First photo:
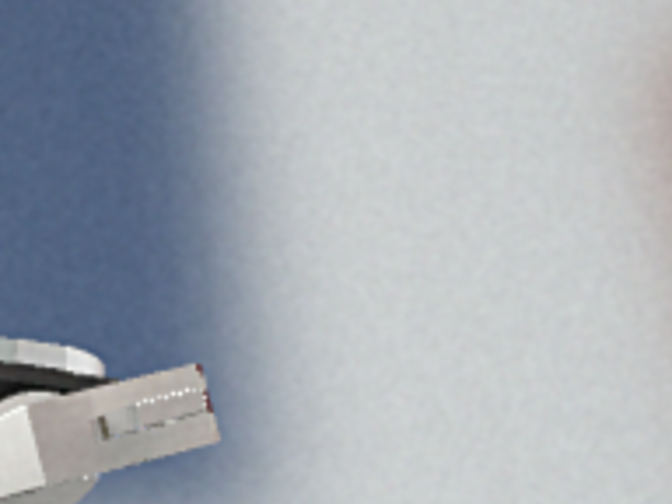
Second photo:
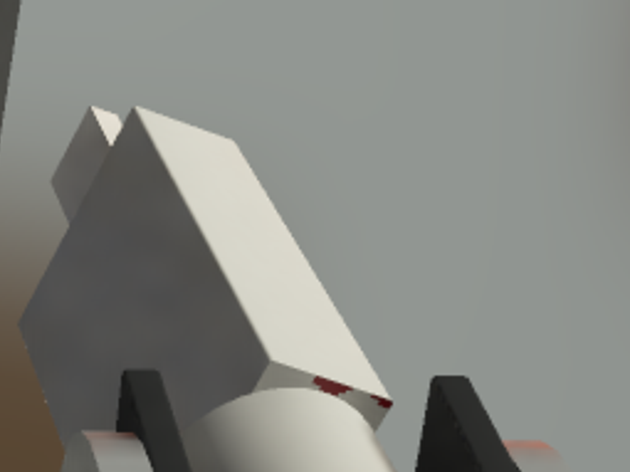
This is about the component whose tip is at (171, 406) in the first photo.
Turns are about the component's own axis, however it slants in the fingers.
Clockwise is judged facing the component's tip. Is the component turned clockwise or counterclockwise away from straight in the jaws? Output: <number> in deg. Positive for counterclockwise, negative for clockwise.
21
